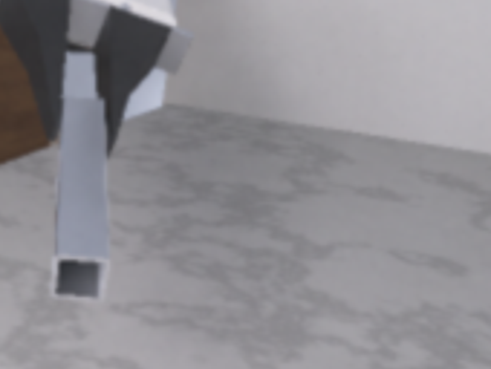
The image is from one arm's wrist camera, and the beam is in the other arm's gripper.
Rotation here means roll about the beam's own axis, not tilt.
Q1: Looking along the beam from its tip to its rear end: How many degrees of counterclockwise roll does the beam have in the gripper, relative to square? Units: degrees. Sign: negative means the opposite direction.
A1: 15
